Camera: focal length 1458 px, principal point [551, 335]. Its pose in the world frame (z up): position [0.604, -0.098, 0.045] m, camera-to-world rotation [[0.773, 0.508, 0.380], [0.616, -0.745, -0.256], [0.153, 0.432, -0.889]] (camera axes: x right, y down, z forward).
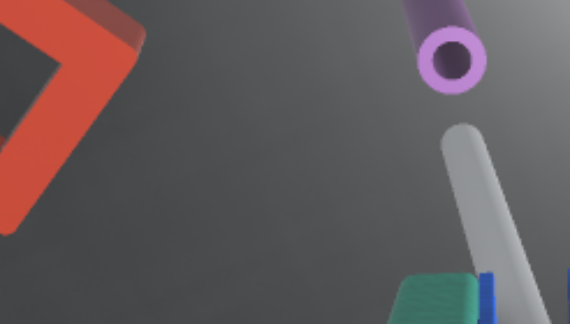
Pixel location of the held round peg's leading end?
[462, 143]
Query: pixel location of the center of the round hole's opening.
[452, 60]
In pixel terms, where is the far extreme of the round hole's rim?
[458, 79]
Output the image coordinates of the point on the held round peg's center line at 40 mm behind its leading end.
[507, 283]
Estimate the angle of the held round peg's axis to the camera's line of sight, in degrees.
19 deg
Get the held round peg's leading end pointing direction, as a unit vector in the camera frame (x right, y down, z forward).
[-0.16, -0.43, 0.89]
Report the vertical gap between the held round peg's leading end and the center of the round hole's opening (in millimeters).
36.1 mm
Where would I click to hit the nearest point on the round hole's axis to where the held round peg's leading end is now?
[481, 144]
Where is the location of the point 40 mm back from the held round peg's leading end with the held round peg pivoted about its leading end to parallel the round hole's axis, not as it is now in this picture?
[506, 284]
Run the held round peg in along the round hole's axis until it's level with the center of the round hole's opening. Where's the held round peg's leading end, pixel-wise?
[435, 60]
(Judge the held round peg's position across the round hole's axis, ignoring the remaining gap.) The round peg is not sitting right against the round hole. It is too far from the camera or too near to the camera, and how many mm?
Too near to the camera, by 0.8 mm.
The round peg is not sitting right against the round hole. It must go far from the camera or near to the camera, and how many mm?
Far from the camera, by 0.8 mm.
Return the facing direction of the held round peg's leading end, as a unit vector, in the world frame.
[0.00, 0.00, -1.00]
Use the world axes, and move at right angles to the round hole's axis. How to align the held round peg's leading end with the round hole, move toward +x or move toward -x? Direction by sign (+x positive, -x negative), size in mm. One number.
+1.8
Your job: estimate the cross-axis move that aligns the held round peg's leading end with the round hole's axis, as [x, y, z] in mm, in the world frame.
[1.8, 1.2, 0.0]
